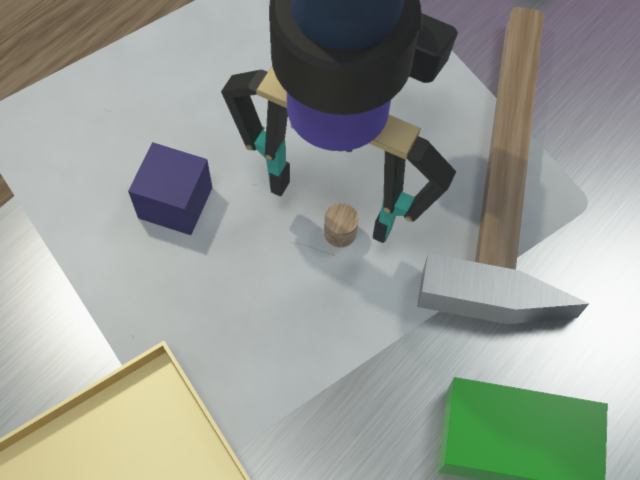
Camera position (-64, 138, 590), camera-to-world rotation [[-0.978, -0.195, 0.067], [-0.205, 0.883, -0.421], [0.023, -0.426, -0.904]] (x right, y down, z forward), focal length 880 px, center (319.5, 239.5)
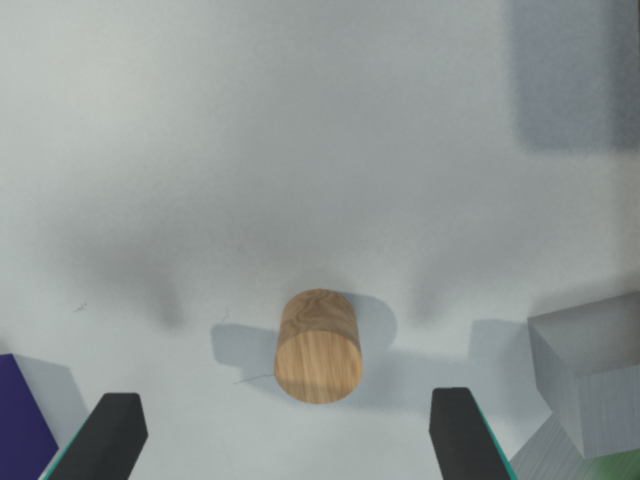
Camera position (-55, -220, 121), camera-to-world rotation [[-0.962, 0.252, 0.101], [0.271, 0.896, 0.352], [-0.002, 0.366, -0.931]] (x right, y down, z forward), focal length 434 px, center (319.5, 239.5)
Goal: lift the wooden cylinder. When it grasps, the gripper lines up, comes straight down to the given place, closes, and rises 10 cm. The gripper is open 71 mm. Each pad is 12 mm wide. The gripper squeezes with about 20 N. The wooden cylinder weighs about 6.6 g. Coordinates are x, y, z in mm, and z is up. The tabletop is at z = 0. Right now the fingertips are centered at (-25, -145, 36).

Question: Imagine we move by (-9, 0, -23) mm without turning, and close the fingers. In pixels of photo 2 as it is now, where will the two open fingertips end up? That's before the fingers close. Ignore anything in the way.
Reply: (202, 352) and (441, 348)

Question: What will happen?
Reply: It's held firmly, and lifts cleanly.

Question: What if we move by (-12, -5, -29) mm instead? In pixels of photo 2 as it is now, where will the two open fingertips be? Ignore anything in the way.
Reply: (211, 325) and (445, 321)

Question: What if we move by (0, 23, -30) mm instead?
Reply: (207, 400) and (421, 396)

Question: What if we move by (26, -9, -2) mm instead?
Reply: (39, 401) and (319, 397)

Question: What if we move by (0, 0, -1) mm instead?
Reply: (146, 411) and (428, 407)

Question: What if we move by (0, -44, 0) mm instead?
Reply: (61, 261) and (392, 255)

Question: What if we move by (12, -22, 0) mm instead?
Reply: (58, 353) and (361, 348)

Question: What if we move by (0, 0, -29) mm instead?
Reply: (179, 346) and (407, 342)
